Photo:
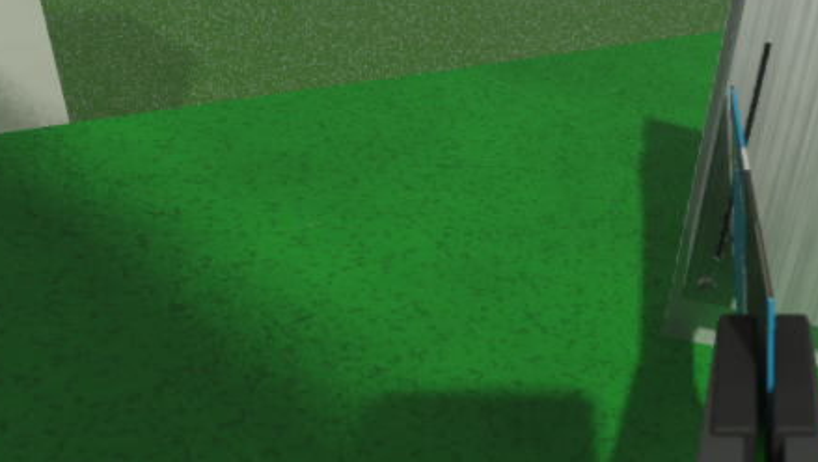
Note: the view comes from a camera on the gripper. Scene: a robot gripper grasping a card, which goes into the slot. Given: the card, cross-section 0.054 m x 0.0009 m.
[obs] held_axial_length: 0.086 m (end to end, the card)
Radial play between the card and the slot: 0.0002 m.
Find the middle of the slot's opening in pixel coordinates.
[741, 159]

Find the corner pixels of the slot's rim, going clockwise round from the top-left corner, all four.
[764, 47], [770, 48], [721, 255], [716, 254]

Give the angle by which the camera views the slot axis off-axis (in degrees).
22

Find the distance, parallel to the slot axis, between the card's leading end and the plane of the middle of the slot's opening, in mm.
3.7 mm

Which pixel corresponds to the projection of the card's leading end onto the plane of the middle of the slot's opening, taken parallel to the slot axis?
[734, 191]

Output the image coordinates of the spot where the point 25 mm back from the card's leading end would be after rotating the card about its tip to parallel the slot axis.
[731, 246]

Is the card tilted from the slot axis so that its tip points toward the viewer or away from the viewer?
Toward

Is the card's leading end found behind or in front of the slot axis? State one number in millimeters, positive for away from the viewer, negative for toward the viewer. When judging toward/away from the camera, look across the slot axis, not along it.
8.2

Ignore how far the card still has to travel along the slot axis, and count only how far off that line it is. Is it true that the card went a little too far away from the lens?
Yes

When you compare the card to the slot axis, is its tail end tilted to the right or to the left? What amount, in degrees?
5 degrees right

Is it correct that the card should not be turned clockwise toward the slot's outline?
No
